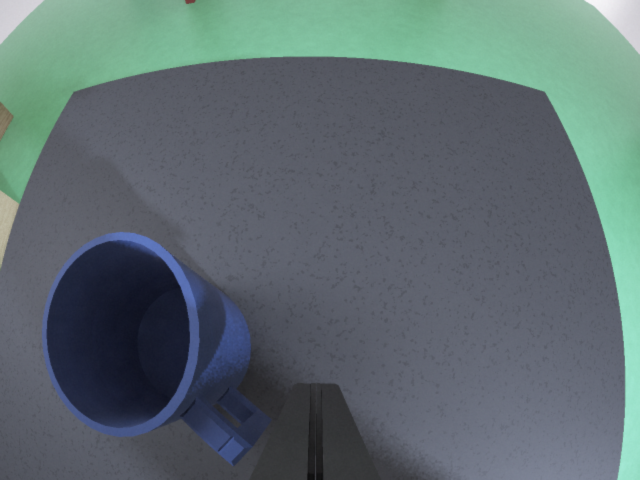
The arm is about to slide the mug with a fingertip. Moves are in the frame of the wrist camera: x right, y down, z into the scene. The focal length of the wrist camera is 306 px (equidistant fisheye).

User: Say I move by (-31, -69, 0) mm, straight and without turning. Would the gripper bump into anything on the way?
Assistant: No

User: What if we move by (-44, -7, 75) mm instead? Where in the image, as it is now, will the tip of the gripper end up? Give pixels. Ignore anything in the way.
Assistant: (244, 315)

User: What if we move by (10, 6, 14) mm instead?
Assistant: (339, 385)

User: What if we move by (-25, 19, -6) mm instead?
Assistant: (248, 434)

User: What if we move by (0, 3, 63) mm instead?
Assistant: (317, 339)

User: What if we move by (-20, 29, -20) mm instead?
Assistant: (256, 479)

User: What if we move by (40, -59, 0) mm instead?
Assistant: (430, 222)

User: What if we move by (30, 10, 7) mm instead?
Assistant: (393, 399)
